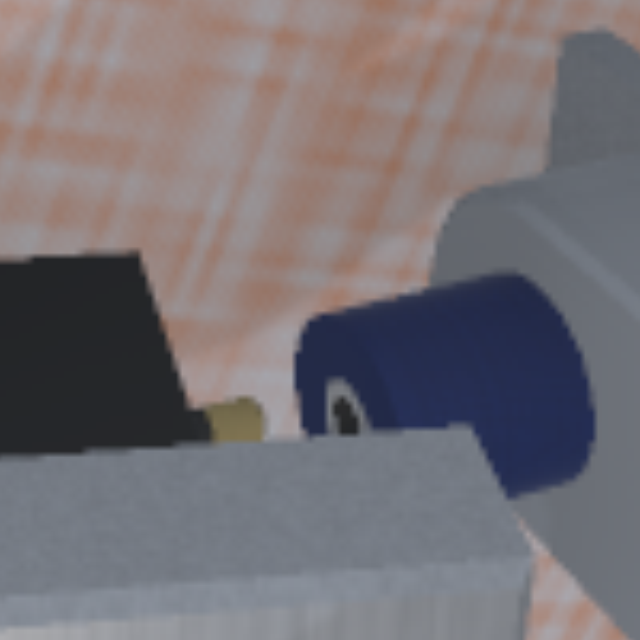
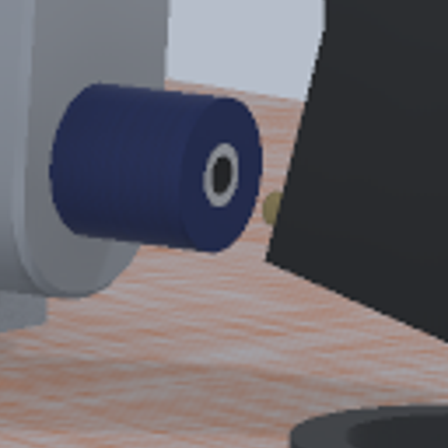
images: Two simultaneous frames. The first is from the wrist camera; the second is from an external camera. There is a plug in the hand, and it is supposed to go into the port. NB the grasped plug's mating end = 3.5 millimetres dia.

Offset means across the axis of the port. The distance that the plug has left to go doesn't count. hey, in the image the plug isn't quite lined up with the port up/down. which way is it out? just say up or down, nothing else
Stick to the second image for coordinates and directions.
down
